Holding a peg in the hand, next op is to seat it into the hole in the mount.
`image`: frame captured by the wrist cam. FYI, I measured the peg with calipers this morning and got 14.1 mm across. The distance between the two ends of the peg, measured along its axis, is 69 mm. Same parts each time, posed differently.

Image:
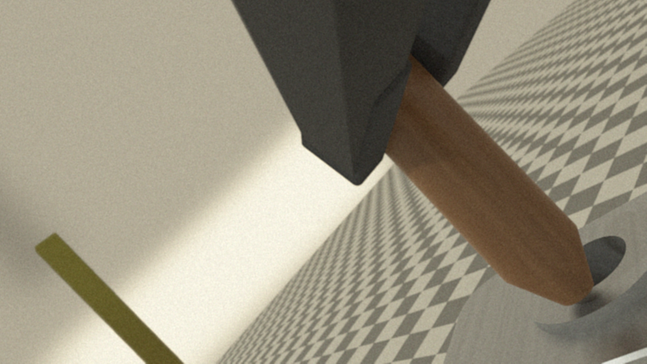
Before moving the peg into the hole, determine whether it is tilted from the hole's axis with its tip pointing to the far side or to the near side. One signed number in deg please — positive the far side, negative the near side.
-6
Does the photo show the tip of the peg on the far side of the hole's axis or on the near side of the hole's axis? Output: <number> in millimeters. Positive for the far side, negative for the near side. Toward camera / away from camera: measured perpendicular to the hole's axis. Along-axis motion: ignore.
-8.0

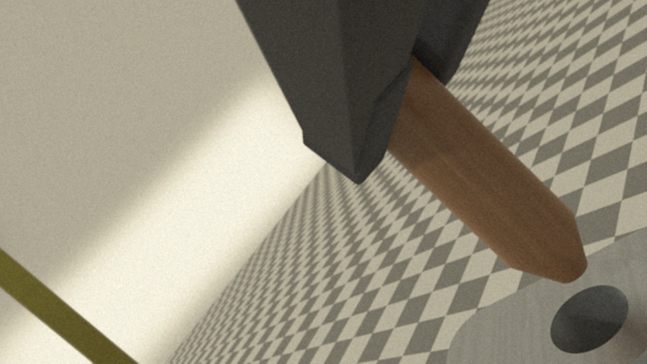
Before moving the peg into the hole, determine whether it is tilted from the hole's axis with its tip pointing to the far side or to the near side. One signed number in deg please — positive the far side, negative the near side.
-2
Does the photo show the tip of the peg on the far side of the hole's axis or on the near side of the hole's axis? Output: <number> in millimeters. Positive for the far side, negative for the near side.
3.7

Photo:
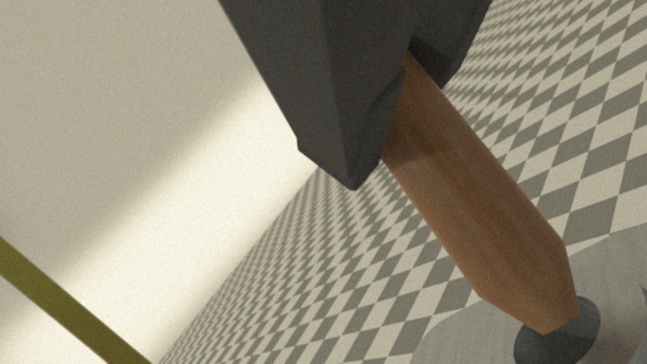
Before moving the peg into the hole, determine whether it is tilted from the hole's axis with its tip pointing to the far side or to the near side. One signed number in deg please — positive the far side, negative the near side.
-29
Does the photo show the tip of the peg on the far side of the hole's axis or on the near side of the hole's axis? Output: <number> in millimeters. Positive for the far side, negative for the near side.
-3.8

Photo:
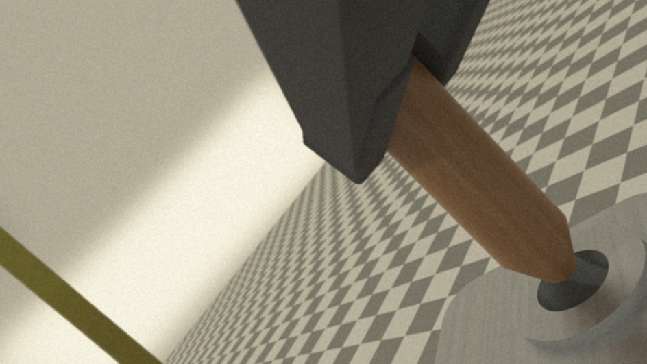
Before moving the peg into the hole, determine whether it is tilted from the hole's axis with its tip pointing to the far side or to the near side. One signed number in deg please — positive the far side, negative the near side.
2
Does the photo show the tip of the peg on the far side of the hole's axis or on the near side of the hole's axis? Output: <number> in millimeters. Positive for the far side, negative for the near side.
0.1
